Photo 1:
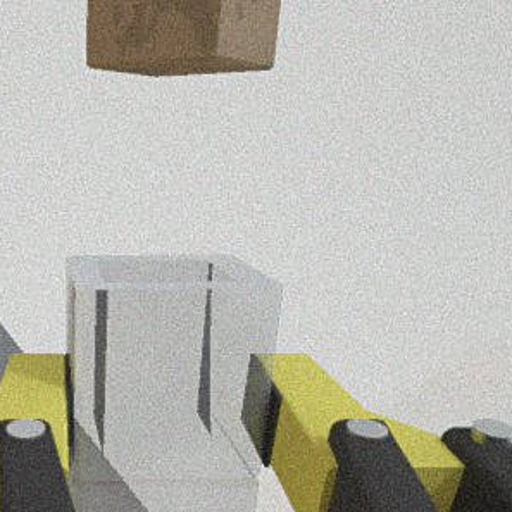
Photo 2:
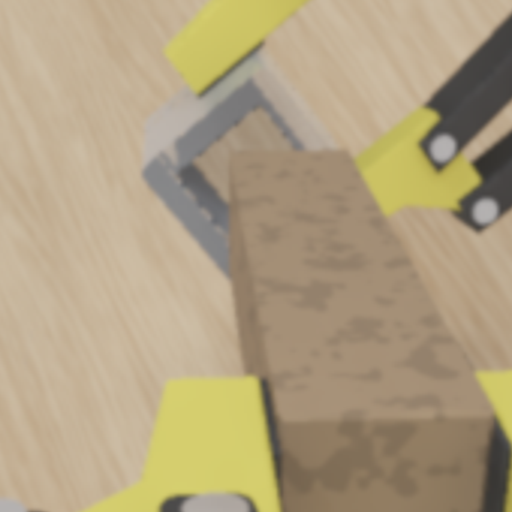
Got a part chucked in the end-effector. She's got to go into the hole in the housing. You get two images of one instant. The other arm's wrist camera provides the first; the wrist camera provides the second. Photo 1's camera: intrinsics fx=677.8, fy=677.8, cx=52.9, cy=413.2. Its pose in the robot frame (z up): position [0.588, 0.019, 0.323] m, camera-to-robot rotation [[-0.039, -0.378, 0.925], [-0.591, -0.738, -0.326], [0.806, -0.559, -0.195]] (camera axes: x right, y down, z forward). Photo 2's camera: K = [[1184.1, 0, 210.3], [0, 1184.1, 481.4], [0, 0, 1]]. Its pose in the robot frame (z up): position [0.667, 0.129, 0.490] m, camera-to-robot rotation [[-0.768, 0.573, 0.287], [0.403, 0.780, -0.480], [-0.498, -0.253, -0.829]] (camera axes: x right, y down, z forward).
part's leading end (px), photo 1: x=181, y=69
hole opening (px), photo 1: x=163, y=269
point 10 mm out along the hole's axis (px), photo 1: x=167, y=201
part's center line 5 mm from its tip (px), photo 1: x=184, y=26
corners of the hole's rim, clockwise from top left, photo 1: x=96, y=260, x=209, y=259, x=241, y=281, x=108, y=282
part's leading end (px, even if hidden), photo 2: x=286, y=208
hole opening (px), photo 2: x=251, y=183
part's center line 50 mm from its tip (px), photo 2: x=324, y=328
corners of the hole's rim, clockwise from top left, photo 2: x=176, y=176, x=260, y=105, x=325, y=189, x=242, y=255
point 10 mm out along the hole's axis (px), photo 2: x=255, y=198
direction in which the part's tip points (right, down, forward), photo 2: [-0.03, -0.48, 0.88]
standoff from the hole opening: 26.8 mm
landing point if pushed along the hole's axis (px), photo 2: x=272, y=165
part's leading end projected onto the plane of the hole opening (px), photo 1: x=169, y=275
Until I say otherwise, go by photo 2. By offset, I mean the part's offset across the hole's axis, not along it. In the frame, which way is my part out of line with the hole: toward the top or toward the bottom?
top
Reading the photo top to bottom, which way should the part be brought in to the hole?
Toward the bottom
